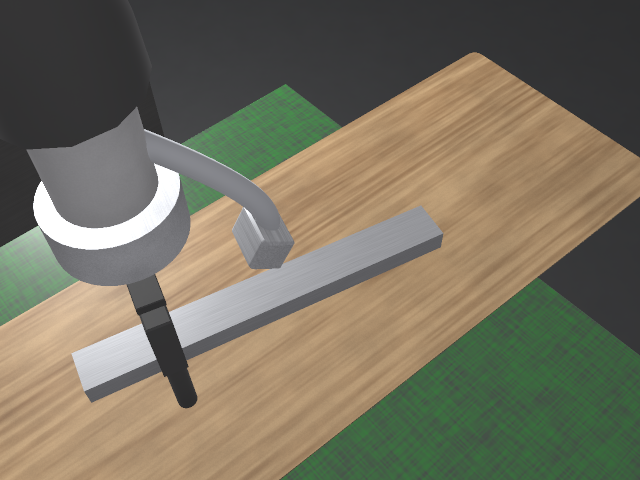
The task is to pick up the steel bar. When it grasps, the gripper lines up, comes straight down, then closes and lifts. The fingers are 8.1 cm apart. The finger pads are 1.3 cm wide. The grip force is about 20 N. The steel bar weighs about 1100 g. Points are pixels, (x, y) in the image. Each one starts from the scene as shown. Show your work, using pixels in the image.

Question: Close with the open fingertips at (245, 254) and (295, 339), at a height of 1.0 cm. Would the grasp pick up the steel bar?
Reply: Way in: clear.
The fingers overlap it by 0.7 cm from their tips.
Width at the pads: 3.0 cm
Once gripped, the pads press on it head-on.
Weight: about 1100 g
Center of mass: (268, 296), 0.1 cm horizontally from the middle of where it's gripped
The pads can hold that.
Answer: Yes

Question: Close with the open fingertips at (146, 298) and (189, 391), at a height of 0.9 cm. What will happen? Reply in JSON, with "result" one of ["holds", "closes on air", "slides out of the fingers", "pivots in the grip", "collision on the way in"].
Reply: Way in: clear.
The fingers overlap it by 0.8 cm from their tips.
Width at the pads: 3.0 cm
Once gripped, the pads press on it head-on.
Weight: about 1100 g
Center of mass: (268, 296), 7.6 cm horizontally from the middle of where it's gripped
That's more twist than the pads can resist.
Answer: {"result": "pivots in the grip"}
